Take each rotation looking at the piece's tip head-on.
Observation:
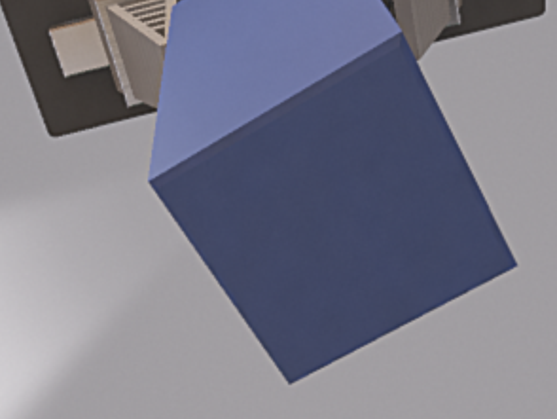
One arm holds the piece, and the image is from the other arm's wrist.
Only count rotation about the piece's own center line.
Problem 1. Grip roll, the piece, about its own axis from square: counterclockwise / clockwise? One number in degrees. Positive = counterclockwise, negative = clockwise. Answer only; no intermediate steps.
17
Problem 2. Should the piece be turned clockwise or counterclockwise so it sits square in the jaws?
clockwise
